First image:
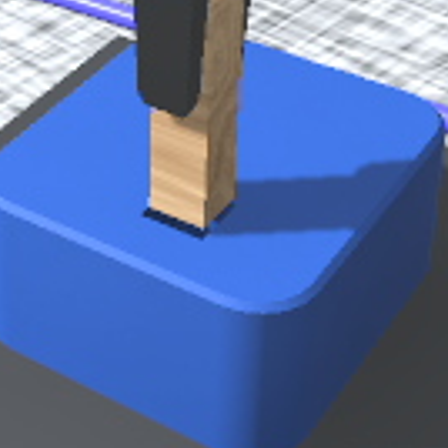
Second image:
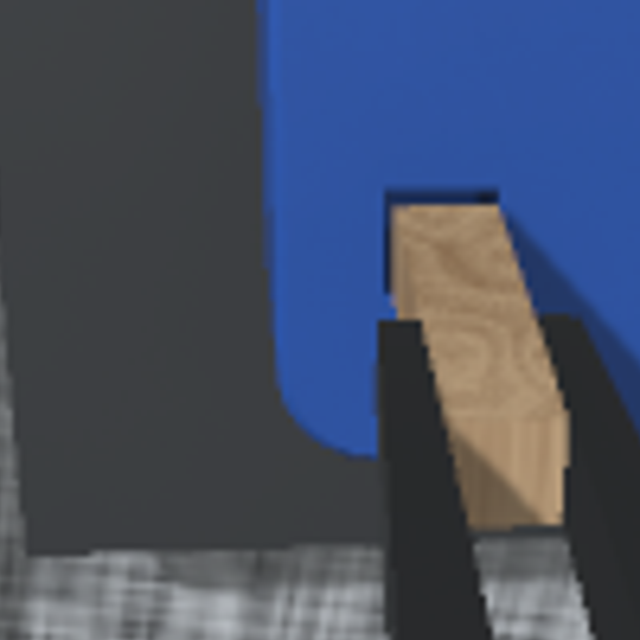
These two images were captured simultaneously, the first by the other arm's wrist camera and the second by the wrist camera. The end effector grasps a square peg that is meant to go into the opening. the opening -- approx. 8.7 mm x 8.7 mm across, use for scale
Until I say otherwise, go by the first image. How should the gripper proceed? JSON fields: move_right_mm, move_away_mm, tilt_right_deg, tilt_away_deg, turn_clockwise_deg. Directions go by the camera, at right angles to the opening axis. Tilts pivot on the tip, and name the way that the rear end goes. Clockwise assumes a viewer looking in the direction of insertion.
{"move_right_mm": -0.3, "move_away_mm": 0.0, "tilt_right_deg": 0, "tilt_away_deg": 0, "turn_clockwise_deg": 0}
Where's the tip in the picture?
(191, 202)
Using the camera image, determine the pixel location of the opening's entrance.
(188, 209)
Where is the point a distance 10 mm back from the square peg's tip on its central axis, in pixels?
(194, 135)
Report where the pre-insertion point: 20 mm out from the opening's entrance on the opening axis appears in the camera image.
(193, 74)
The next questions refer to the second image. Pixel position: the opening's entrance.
(441, 242)
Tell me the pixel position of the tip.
(445, 252)
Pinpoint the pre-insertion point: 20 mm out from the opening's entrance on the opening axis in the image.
(476, 372)
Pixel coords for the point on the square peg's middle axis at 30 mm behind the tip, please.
(500, 463)
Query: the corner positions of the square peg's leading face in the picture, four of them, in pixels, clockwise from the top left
(394, 206), (497, 204), (494, 296), (393, 299)
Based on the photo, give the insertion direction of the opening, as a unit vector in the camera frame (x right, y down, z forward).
[0.07, -0.54, 0.84]
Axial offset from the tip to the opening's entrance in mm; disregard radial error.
1.2 mm
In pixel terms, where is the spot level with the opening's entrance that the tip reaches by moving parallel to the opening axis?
(443, 245)
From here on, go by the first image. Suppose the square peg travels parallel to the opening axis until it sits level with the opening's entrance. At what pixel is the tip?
(191, 209)
